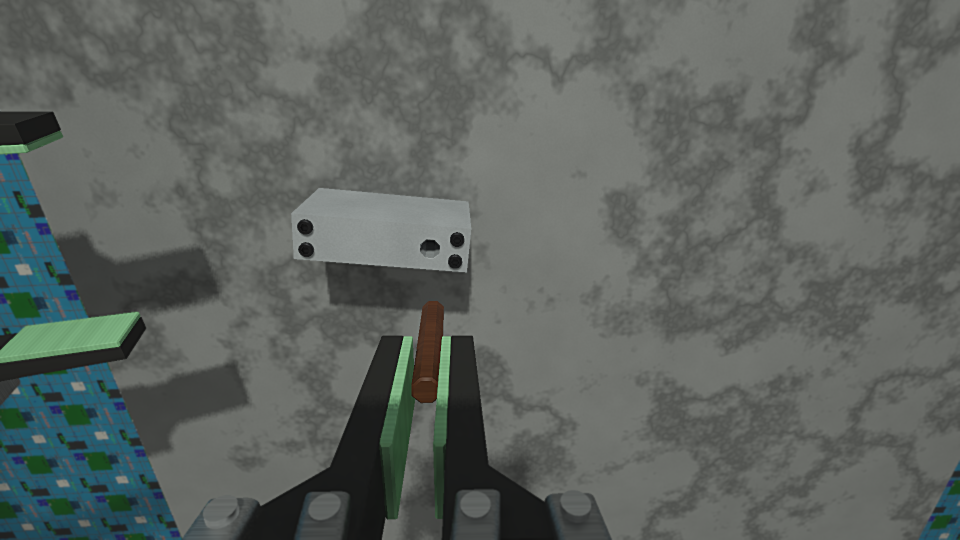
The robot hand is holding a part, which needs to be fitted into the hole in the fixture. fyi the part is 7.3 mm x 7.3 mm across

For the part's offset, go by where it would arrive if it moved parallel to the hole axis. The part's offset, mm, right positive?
4 mm
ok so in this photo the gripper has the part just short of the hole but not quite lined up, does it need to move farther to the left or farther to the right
farther to the left
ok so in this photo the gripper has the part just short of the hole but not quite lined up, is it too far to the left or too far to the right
too far to the right
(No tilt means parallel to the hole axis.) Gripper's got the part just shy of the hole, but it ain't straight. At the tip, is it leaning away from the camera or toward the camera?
Away
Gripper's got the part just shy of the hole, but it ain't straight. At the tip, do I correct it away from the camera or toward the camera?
Toward
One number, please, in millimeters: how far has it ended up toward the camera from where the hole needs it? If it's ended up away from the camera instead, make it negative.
-6 mm
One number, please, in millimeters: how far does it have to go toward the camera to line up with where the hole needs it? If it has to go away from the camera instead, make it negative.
+6 mm
